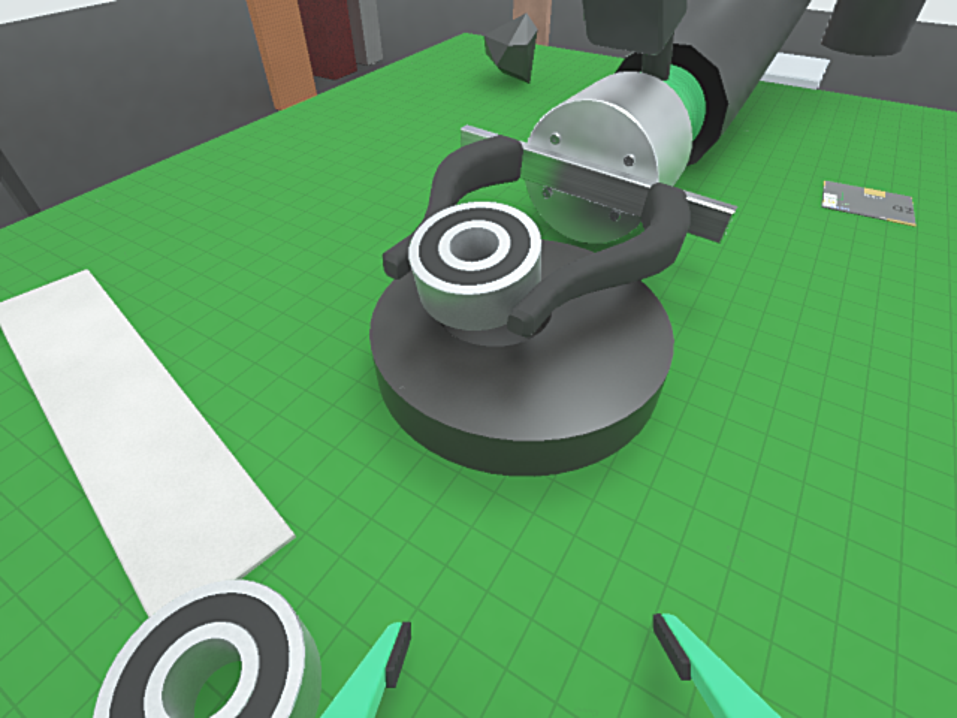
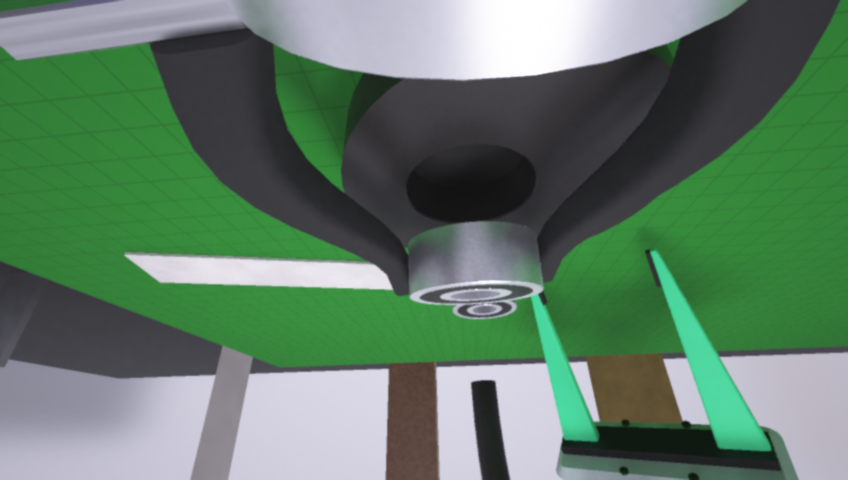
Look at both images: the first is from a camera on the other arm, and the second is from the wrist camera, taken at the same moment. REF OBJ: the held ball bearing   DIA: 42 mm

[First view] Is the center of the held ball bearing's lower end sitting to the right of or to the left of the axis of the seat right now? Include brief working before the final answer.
Leading end at (479, 282), seat at (493, 305)
Gap along the axis ≈ 15.7 mm
Pushed straight in, it lands at (479, 317)
Its miss has a component of 13.8 px to the left
Scale that way ≈ 2.72 px/mm
Offset = 13.8 / 2.72 = 5.1 mm
So: Left

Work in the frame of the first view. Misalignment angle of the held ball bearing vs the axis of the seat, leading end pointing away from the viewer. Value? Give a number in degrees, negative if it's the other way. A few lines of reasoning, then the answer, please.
If it were straight, the held ball bearing would be seen about 53° from end-on
It's seen about 44° from end-on
Its back end leans 53 - 44 = 9° toward the viewer, so its leading end points away from the viewer
So: 9

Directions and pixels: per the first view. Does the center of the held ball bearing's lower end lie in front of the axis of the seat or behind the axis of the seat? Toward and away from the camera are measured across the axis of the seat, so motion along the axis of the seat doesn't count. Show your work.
The first view: leading end at (479, 282), seat at (493, 305)
The second view: leading end at (471, 243), seat at (470, 190)
Let g be the gap along the axis, d the offset away from the first view's camera, and s the offset to the right in the first view
s ≈ -5.1 mm
In the first view it looks 7.8 mm out along the axis: 0.77 g + 0.63 d + 0.01 s = 7.8
In the second view it looks 17.6 mm out along the axis: 0.81 g - 0.52 d - 0.27 s = 17.6
Solving: g = 15.7 mm, d = -6.7 mm
So: In front
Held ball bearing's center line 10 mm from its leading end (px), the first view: (476, 261)
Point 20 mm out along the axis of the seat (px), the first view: (494, 260)
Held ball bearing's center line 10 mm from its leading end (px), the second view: (473, 273)
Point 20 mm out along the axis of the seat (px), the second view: (475, 243)
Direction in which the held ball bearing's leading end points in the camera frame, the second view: [-0.04, -0.95, 0.31]
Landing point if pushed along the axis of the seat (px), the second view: (467, 204)

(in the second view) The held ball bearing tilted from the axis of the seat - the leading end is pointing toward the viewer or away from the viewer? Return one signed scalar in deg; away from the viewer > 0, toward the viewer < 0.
-11

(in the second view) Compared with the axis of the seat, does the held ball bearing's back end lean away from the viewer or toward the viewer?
Away
